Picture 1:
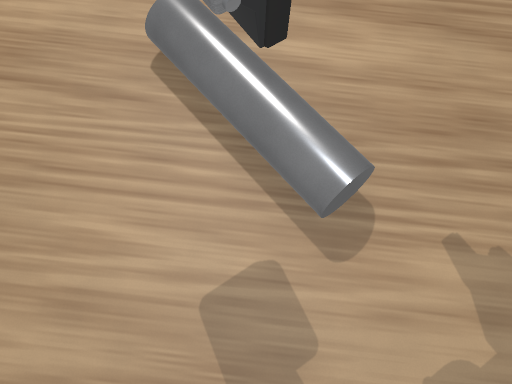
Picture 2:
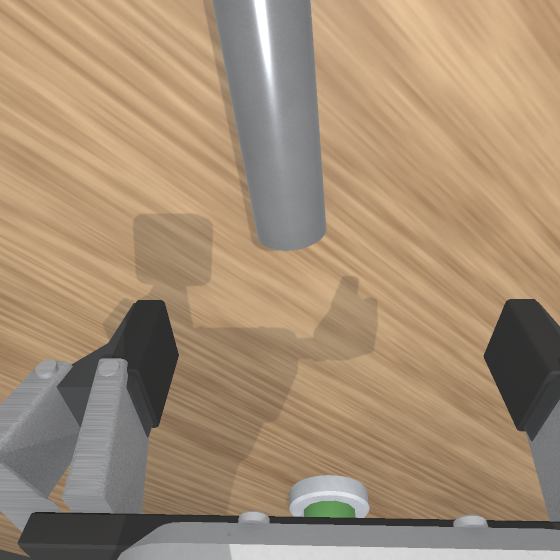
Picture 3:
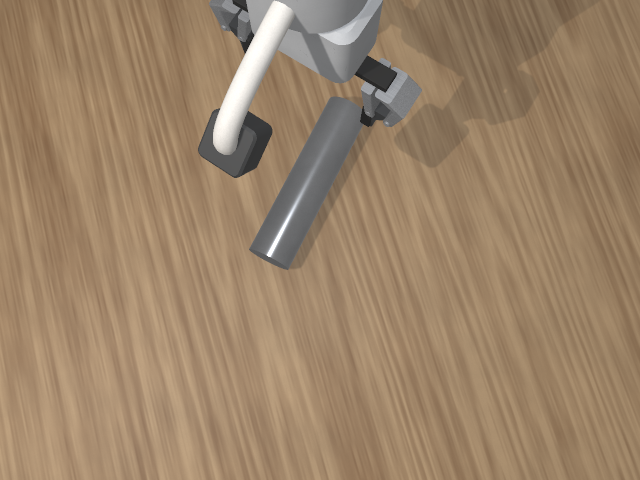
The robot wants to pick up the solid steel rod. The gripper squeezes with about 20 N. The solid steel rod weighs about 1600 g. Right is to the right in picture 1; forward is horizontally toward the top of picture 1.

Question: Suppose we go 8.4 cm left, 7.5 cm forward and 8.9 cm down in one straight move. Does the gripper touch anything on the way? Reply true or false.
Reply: false
